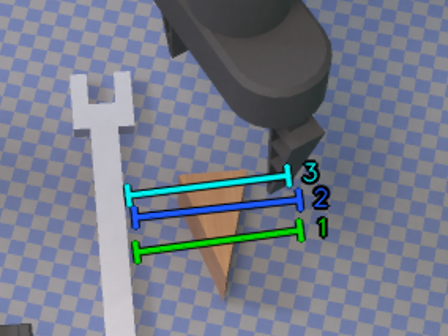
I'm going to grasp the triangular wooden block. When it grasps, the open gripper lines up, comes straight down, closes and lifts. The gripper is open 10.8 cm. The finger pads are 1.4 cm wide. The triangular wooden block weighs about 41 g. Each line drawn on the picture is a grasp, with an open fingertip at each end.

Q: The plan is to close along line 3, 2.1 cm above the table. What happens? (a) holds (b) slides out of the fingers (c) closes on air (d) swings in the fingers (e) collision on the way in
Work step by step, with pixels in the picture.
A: Open fingertips: (128, 195) and (288, 175)
Way in: clear.
The fingers overlap it by 1.7 cm from their tips.
Width at the pads: 4.4 cm
Once gripped, the pads press on it head-on.
Weight: about 41 g
Center of mass: (216, 220), 2.4 cm horizontally from the middle of where it's gripped
The pads can hold that.
Answer: a
